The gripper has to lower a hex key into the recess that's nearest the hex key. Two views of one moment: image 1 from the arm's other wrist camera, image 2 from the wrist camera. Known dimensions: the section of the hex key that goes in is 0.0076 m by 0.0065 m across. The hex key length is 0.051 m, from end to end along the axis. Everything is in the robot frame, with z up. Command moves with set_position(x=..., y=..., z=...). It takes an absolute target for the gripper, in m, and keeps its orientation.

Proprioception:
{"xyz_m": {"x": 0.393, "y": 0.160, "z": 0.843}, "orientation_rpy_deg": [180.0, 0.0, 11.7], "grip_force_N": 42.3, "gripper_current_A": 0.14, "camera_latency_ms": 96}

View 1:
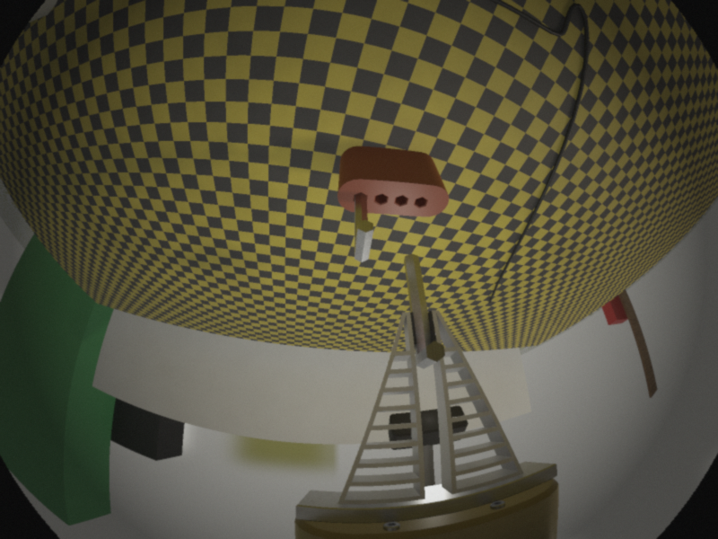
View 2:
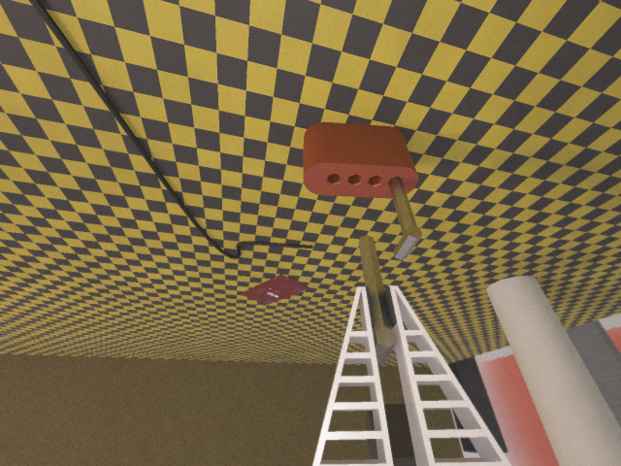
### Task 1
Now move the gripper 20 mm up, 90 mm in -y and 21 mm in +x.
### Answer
set_position(x=0.414, y=0.070, z=0.863)
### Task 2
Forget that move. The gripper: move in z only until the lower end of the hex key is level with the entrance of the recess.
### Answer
set_position(x=0.393, y=0.160, z=0.802)
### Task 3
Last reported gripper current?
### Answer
0.14 A
